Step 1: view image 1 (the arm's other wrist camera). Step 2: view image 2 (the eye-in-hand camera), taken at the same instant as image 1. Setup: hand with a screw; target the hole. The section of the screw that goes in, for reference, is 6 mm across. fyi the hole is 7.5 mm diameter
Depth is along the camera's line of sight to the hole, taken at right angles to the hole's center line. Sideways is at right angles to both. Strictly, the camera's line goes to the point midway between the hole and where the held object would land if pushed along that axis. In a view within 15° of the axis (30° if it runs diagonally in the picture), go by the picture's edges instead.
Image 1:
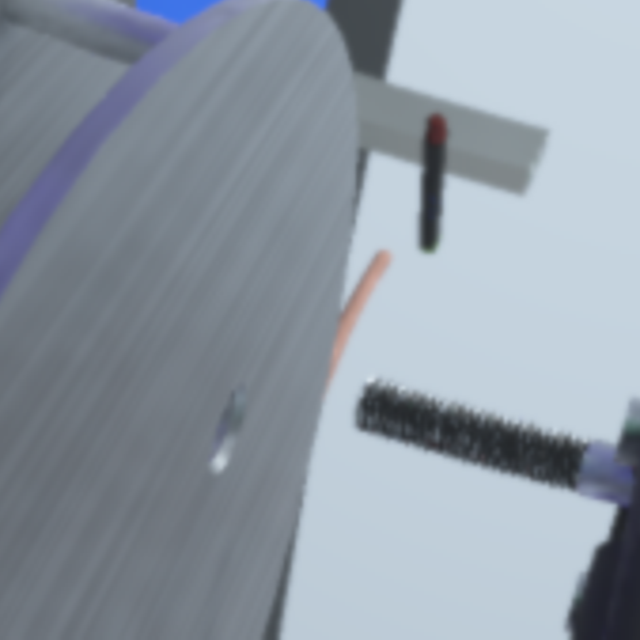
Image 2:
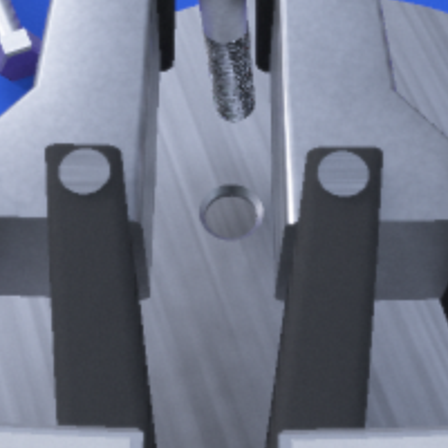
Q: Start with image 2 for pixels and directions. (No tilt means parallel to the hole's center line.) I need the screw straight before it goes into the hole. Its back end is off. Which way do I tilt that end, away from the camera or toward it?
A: Away from the camera.
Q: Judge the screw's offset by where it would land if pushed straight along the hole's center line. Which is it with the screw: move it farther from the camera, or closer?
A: Move it closer to the camera, 12.3 mm.
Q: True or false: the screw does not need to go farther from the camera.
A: True
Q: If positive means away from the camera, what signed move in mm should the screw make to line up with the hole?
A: -12.3 mm
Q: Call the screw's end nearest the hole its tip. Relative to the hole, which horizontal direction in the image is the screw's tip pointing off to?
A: Right
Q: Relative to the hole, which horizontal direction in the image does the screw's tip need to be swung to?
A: Left
